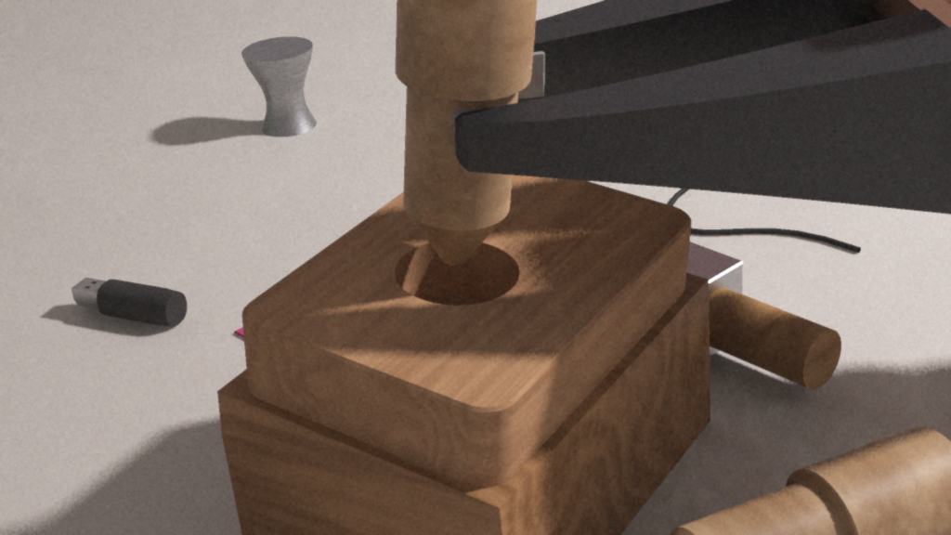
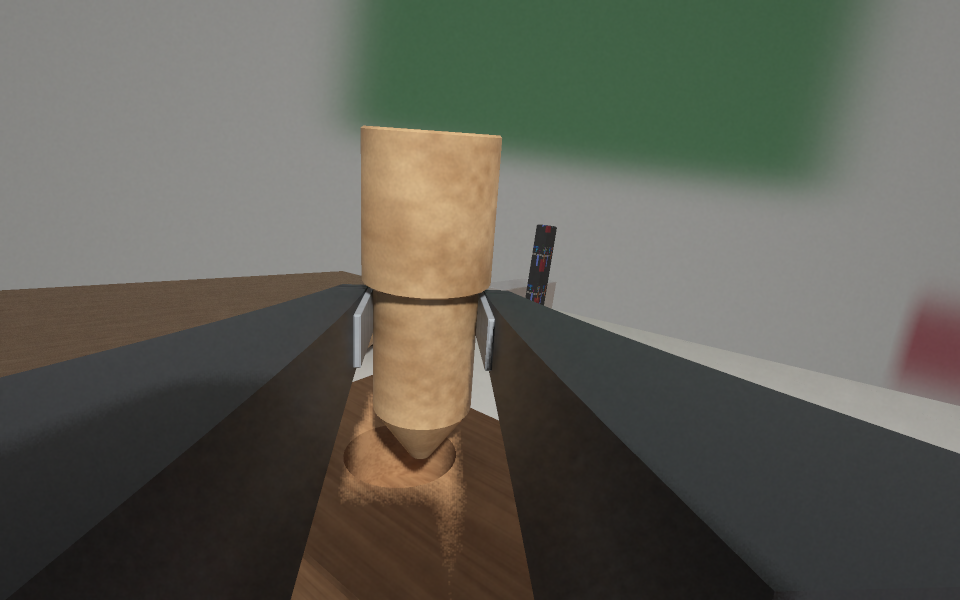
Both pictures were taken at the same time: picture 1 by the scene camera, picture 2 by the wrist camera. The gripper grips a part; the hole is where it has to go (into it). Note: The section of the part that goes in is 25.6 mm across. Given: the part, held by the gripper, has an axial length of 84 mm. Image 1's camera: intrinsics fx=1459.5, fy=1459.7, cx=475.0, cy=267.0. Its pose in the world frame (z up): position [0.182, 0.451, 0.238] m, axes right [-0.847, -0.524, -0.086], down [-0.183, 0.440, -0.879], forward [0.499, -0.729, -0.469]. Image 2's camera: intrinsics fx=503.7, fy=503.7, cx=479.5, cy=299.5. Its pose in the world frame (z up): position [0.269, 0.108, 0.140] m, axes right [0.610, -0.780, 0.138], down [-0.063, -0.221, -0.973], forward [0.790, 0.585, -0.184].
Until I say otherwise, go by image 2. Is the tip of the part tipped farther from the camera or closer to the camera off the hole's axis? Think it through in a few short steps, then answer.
If it were straight, the part would be seen about 57° from end-on
It's seen about 55° from end-on
Its back end leans 57 - 55 = 2° closer to the camera, so its tip points farther from the camera
Answer: farther
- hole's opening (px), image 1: (457, 271)
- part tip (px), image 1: (453, 259)
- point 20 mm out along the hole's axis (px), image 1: (457, 199)
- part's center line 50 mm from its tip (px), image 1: (463, 70)
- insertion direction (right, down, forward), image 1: [-0.01, 0.85, 0.52]
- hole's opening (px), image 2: (400, 452)
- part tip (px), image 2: (420, 452)
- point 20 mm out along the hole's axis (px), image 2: (402, 385)
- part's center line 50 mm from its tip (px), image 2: (427, 276)
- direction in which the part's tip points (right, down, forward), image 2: [-0.07, 0.95, 0.31]
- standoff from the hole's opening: 0.3 mm
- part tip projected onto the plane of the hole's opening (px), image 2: (420, 453)
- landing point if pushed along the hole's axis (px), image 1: (453, 260)
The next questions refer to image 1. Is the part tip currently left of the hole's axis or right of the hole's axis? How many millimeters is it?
left, 0.9 mm
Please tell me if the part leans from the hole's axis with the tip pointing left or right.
left
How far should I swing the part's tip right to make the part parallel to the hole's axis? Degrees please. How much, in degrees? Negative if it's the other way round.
2
